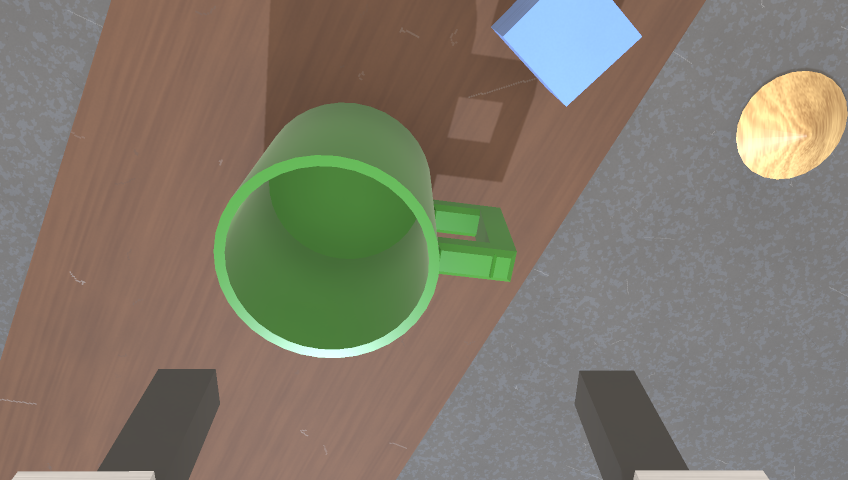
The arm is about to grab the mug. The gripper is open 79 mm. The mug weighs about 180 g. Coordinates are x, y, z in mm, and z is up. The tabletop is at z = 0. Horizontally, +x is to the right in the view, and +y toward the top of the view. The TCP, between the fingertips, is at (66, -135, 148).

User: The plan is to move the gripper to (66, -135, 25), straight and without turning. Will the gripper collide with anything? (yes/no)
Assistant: yes
